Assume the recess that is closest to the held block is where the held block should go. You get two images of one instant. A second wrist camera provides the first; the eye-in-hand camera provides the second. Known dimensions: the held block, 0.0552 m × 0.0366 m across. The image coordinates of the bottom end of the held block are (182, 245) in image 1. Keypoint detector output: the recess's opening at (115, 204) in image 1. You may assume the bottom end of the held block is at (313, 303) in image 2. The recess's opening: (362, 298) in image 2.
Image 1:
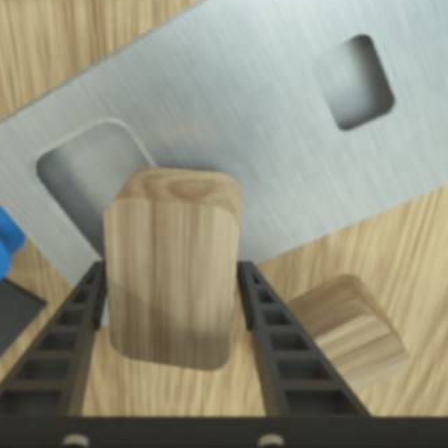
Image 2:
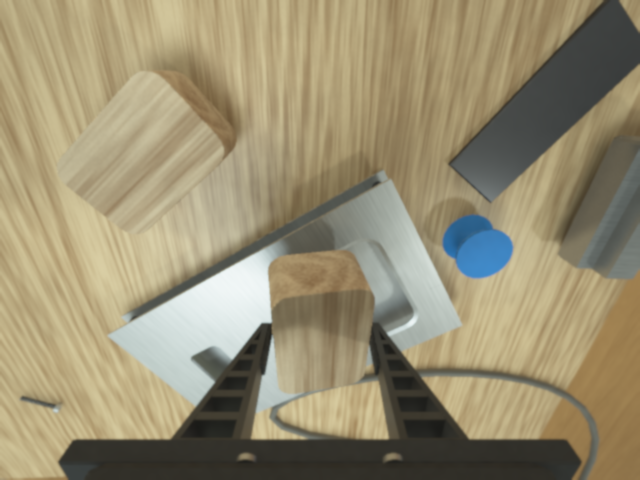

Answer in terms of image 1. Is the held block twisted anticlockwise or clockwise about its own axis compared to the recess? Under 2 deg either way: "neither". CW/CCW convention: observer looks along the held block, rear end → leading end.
clockwise
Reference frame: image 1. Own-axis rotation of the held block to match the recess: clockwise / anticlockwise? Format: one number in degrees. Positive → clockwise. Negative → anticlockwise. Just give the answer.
-30
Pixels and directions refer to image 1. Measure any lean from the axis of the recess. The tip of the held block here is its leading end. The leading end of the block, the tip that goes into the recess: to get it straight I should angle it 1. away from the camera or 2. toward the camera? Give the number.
2
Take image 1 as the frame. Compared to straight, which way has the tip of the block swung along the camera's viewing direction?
Away from the camera
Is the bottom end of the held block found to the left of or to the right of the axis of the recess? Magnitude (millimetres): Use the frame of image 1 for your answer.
25.1 mm right
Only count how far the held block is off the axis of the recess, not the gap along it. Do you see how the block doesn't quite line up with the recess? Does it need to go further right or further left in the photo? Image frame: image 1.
It needs to go further left.
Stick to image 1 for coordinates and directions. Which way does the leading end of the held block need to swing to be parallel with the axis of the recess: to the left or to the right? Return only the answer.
left
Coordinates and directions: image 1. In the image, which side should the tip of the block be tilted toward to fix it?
Left
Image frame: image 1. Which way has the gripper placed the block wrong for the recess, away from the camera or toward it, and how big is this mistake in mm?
Away from the camera, 3.7 mm.
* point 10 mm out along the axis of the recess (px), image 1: (110, 220)
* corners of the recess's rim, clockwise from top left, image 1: (24, 165), (115, 114), (200, 240), (114, 278)
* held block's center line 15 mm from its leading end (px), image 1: (174, 272)
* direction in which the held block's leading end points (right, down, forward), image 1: [0.18, -0.33, 0.93]
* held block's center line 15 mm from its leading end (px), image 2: (319, 329)
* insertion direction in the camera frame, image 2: [-0.04, -0.47, 0.88]
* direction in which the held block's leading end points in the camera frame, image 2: [-0.18, -0.54, 0.82]
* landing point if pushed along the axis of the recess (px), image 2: (312, 286)
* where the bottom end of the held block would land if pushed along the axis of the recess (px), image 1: (183, 224)
